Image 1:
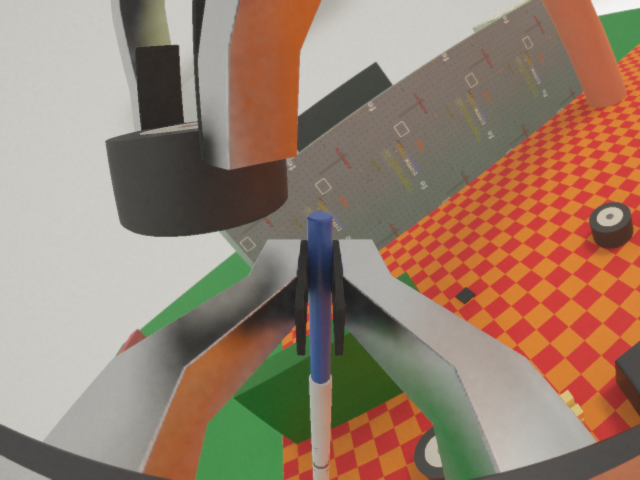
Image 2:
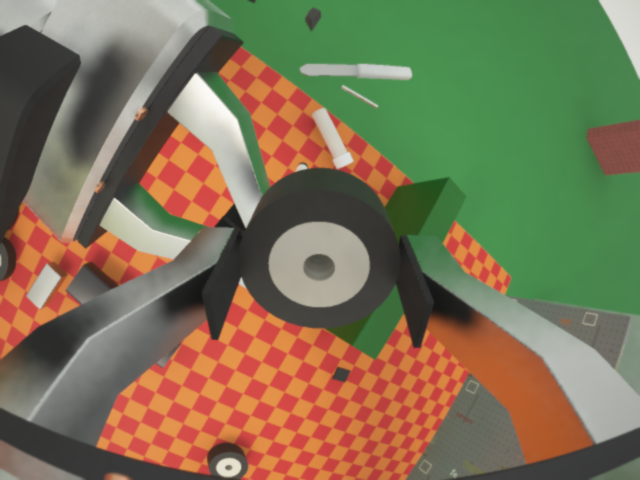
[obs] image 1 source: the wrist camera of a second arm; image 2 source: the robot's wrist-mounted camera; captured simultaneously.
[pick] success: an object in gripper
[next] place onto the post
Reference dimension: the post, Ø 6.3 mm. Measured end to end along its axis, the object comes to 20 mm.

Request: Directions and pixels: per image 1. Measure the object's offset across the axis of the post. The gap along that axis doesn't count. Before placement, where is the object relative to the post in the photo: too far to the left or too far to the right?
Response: It's too far to the left.
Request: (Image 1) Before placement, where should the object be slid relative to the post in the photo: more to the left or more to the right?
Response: It should be slid more to the right.
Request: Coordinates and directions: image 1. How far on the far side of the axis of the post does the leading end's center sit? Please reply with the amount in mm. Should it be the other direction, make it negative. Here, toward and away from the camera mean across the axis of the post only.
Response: 5.5
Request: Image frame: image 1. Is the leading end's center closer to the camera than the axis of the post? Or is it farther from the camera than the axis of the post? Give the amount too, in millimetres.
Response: farther, 5.5 mm
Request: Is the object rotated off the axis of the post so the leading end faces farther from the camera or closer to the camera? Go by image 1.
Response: closer
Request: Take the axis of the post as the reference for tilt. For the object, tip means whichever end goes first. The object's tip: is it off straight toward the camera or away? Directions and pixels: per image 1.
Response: Toward, by 2°.
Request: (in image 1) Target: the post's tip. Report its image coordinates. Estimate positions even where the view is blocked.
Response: (319, 215)
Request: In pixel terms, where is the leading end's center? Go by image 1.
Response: (203, 204)
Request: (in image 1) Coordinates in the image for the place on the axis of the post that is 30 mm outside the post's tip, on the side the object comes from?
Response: (319, 88)
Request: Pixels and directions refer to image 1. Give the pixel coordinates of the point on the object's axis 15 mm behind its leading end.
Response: (196, 145)
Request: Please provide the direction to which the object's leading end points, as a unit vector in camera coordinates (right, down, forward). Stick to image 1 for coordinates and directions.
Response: [0.03, 0.92, 0.40]
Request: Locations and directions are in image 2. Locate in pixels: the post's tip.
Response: (263, 280)
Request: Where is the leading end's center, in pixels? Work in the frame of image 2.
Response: (320, 233)
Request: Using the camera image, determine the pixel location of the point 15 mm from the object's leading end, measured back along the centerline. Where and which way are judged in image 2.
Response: (319, 258)
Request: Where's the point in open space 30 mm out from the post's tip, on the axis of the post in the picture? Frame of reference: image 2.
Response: (244, 339)
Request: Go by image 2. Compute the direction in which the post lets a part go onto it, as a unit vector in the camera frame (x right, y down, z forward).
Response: [0.05, -0.47, 0.88]
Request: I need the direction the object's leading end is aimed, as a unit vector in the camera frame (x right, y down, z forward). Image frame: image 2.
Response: [0.02, -0.47, 0.88]
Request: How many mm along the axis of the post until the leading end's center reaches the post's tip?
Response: 3.2 mm
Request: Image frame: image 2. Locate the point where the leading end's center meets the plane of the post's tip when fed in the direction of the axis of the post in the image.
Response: (320, 229)
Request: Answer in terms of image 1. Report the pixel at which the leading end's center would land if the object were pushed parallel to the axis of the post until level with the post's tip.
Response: (204, 216)
